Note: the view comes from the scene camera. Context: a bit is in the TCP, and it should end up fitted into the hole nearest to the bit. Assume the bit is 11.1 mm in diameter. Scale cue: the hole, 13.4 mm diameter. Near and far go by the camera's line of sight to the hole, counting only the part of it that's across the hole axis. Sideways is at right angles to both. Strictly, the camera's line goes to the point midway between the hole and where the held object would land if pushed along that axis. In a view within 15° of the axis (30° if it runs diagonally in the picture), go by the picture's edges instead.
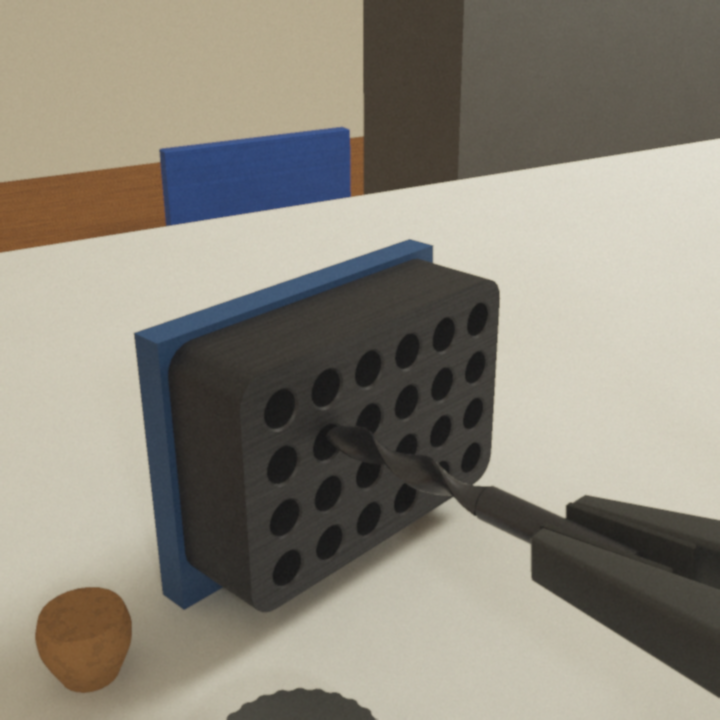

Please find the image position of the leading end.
(337, 432)
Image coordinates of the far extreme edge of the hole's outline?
(339, 448)
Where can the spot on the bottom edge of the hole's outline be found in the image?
(320, 460)
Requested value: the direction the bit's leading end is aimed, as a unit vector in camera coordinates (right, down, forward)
[-0.72, -0.28, 0.63]
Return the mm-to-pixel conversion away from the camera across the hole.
1.8
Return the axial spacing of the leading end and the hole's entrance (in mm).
1.8
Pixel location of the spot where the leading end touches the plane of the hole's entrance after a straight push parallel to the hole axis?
(333, 431)
